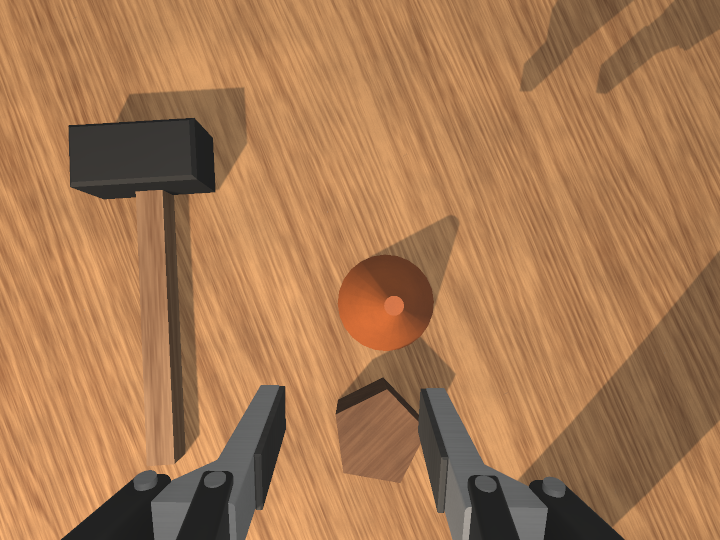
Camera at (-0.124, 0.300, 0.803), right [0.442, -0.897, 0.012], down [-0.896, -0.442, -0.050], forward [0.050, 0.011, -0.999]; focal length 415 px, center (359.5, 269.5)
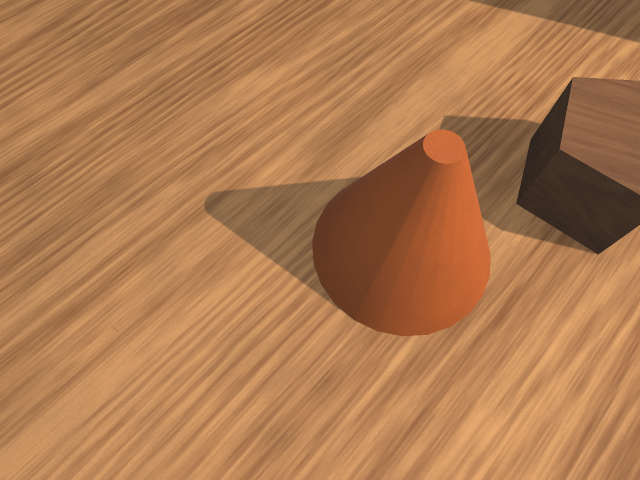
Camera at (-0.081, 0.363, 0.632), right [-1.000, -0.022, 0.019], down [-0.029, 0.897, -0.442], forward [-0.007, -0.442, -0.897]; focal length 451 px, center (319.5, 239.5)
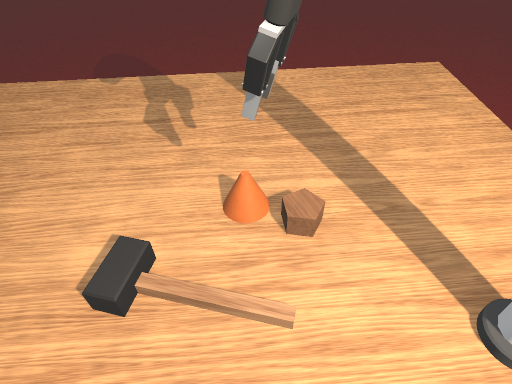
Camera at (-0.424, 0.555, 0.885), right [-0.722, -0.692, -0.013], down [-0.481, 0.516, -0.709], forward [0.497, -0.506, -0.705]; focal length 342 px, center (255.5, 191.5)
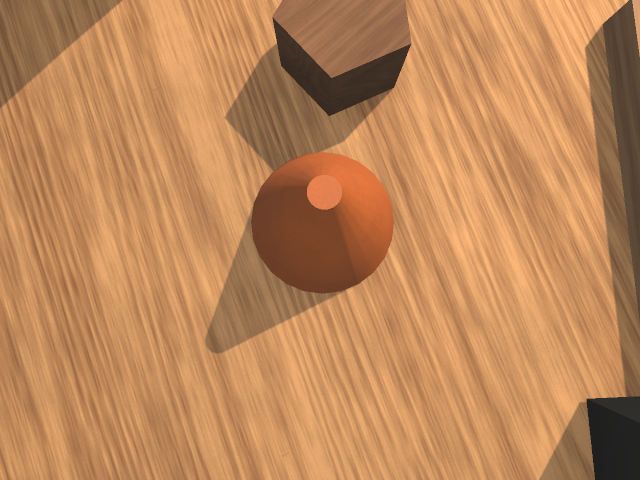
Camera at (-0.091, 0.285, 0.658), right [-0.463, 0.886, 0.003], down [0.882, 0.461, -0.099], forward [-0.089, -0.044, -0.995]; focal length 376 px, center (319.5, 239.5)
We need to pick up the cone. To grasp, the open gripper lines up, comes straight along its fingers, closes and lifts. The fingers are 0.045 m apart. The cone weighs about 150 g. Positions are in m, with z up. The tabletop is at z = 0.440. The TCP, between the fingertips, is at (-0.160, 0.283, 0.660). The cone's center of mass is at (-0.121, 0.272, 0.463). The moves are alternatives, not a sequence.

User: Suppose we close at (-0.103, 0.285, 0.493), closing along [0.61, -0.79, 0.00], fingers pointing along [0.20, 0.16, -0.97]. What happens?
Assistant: It slips out as the fingers close.

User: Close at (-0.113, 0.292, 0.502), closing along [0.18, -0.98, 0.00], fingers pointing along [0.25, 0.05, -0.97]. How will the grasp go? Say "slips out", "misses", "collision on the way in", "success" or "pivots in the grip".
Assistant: collision on the way in

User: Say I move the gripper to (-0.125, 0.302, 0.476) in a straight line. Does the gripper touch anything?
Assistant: Yes

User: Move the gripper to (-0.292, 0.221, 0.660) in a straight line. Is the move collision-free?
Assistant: Yes.
